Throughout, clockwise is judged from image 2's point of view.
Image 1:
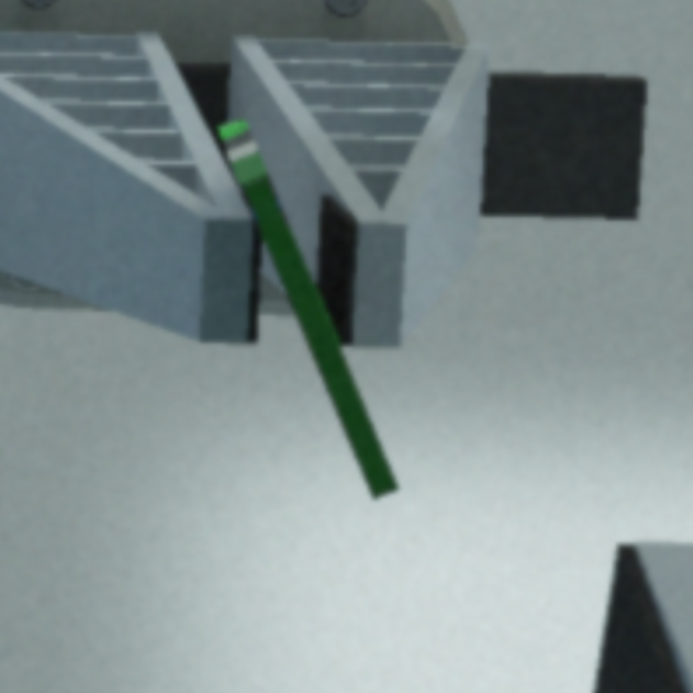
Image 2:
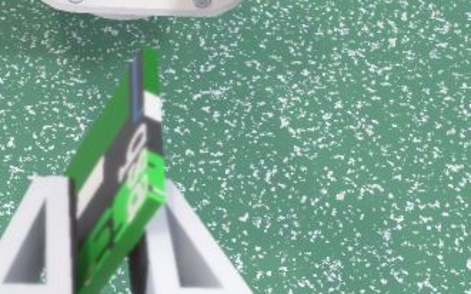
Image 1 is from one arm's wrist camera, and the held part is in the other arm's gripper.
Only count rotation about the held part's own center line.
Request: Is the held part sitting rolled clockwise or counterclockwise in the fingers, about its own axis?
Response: clockwise
